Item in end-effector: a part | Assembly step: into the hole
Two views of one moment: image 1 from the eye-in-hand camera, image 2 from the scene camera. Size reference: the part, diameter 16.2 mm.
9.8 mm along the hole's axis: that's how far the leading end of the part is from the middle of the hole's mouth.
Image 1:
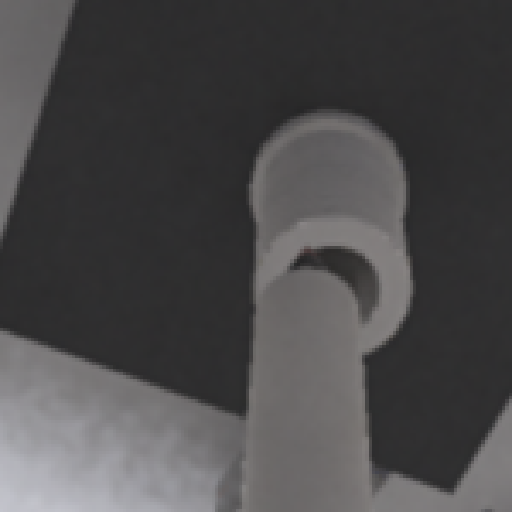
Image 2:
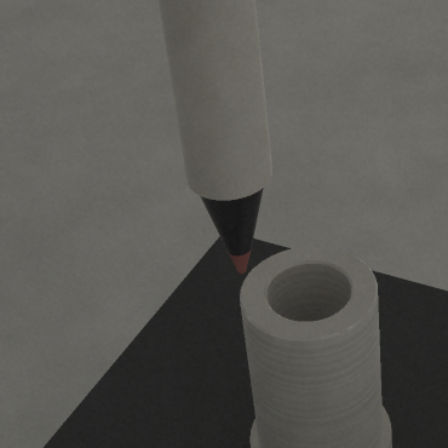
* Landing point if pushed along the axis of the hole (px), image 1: (307, 227)
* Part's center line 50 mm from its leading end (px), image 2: (214, 57)
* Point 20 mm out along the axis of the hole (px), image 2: (302, 215)
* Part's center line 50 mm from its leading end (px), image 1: (307, 400)
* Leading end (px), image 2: (242, 270)
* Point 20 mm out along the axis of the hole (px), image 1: (334, 343)
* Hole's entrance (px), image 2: (308, 290)
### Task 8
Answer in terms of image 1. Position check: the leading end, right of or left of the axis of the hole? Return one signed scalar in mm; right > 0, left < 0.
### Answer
-4.3
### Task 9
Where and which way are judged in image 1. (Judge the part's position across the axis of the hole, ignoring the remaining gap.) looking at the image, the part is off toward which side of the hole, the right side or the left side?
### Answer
the left side
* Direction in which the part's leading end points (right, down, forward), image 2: [0.02, 0.81, 0.59]
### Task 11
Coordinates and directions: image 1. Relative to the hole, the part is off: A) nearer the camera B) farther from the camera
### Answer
A
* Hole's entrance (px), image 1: (332, 291)
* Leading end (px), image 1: (307, 250)
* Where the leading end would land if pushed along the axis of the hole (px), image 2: (246, 306)
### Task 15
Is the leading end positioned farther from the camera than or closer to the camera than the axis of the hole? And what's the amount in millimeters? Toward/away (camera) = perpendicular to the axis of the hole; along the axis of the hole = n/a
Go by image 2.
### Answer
Closer, 2.7 mm
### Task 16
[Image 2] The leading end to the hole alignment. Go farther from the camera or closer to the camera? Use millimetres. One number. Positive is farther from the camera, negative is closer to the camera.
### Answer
2.7
